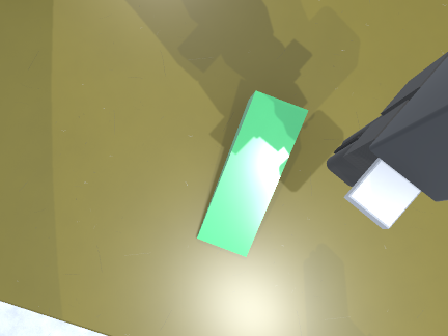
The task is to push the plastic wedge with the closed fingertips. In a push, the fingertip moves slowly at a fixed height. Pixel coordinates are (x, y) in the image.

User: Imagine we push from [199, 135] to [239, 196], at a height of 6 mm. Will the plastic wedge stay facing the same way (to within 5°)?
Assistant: No
